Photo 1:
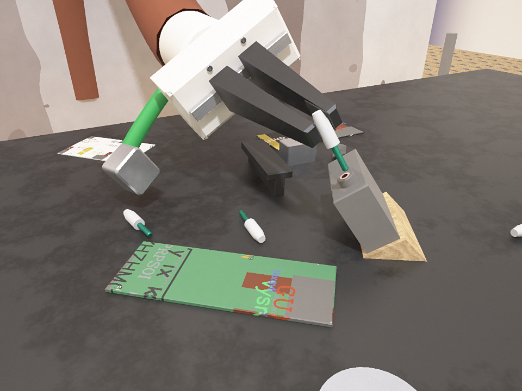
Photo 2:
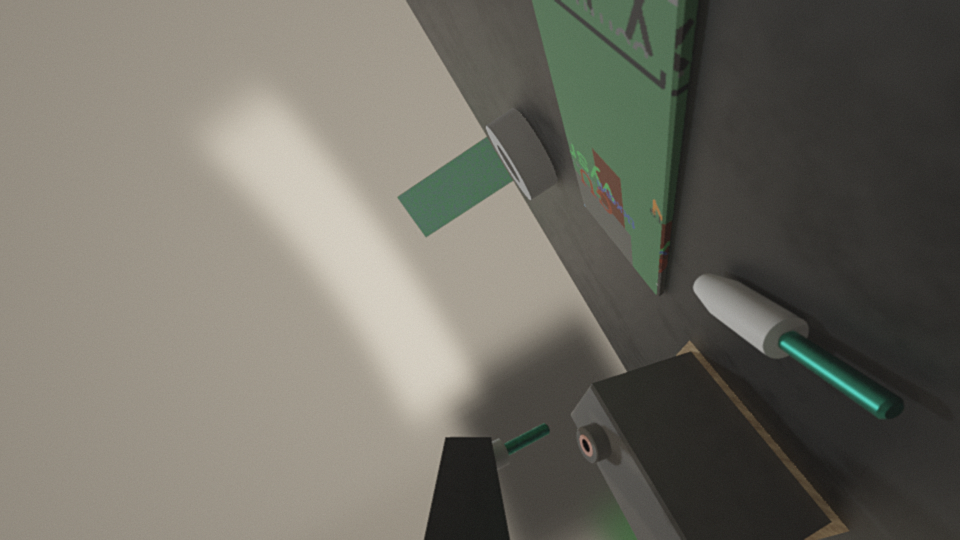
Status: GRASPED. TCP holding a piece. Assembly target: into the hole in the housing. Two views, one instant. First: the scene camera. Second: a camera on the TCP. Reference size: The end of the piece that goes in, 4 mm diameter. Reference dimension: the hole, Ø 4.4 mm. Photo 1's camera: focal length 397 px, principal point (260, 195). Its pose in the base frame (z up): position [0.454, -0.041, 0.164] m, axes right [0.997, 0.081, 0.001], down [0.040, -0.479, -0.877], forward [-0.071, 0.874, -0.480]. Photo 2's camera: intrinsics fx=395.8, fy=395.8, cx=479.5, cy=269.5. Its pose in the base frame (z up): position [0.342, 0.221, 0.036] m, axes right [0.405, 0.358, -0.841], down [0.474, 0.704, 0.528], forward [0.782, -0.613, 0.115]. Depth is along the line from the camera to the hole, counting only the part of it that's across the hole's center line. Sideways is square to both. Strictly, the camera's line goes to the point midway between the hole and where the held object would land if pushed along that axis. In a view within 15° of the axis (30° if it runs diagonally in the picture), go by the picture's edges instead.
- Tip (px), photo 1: (346, 170)
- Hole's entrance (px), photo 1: (344, 175)
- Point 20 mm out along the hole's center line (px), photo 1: (329, 151)
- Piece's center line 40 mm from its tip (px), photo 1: (316, 112)
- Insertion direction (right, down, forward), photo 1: [0.56, 0.75, 0.36]
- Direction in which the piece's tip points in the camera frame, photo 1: [0.49, 0.82, 0.28]
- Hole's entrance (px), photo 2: (586, 445)
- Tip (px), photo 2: (547, 427)
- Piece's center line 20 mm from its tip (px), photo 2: (498, 453)
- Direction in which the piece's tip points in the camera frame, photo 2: [0.89, -0.29, 0.36]
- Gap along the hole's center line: 8.0 mm
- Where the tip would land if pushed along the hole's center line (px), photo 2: (566, 421)
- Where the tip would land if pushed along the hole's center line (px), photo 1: (352, 180)
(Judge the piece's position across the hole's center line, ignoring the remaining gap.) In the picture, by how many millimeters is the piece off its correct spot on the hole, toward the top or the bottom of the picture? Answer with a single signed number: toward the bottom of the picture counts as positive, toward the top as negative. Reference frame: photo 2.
-9.3 mm
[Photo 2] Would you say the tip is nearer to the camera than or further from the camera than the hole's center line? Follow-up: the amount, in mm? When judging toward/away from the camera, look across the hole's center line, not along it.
Further, 6.6 mm
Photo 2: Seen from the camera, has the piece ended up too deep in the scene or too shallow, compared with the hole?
Too deep
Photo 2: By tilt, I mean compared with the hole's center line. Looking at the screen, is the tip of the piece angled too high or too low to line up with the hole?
Too high
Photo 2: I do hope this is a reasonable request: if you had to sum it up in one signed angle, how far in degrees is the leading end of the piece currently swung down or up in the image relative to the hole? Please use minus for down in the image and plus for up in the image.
+7°
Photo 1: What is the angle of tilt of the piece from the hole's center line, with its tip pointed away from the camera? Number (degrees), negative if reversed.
-6
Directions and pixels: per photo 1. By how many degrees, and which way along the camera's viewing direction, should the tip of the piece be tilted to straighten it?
6° away from the camera
